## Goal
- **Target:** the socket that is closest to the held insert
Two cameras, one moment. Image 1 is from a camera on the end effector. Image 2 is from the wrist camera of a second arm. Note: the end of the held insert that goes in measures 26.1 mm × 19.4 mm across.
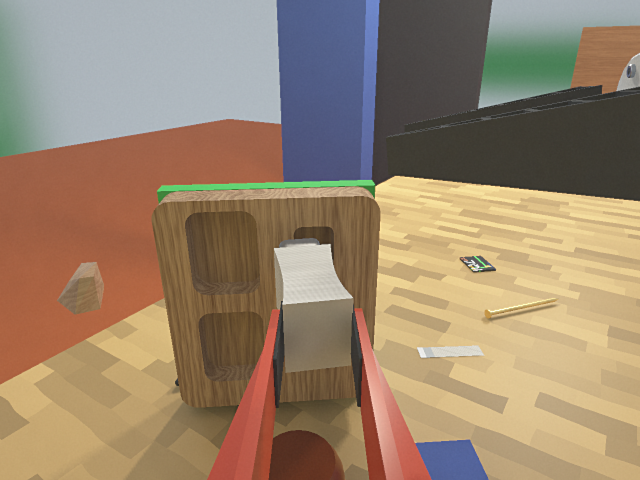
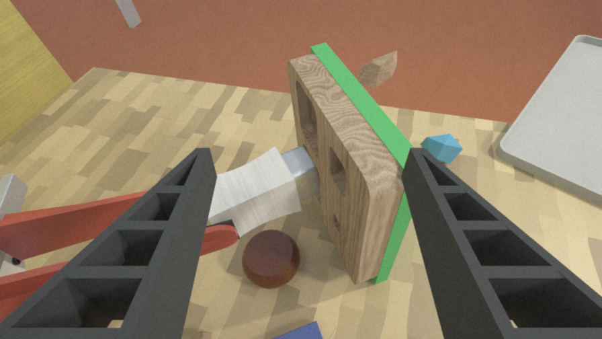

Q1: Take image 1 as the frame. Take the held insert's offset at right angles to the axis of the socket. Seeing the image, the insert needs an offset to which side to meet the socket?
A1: The right
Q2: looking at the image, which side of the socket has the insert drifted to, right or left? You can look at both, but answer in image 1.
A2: left
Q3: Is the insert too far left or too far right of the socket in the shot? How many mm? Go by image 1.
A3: Left, 7.9 mm
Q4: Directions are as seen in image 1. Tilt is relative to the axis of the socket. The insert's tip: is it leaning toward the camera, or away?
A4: toward
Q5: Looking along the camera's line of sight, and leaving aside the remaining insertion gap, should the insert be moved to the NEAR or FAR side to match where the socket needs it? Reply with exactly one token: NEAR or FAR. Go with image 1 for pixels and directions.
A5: FAR
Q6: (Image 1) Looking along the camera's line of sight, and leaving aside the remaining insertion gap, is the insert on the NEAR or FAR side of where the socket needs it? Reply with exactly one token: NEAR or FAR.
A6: NEAR
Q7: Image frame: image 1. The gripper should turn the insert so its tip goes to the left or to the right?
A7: So the tip goes to the right.
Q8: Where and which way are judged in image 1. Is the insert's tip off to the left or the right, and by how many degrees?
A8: The left, 4°
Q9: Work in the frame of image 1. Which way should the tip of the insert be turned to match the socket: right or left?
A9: Right
